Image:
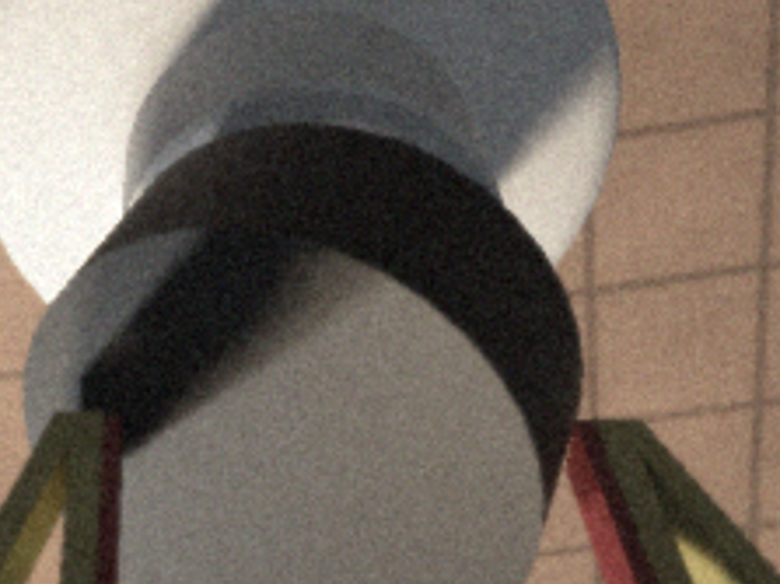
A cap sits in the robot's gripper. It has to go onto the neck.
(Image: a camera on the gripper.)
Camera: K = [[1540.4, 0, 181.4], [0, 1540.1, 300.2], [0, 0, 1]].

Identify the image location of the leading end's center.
[334, 344]
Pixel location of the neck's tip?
[314, 262]
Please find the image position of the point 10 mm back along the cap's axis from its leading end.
[302, 404]
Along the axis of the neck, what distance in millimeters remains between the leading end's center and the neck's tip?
16.0 mm
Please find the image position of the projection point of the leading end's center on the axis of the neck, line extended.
[328, 349]
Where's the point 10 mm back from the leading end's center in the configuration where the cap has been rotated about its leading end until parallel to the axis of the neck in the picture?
[345, 408]
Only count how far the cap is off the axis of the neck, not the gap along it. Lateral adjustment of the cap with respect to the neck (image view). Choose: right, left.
Left
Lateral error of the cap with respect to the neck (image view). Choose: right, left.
Right
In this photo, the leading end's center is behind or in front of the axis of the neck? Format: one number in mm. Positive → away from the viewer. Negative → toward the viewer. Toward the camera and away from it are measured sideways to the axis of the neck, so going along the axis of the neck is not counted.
-0.4
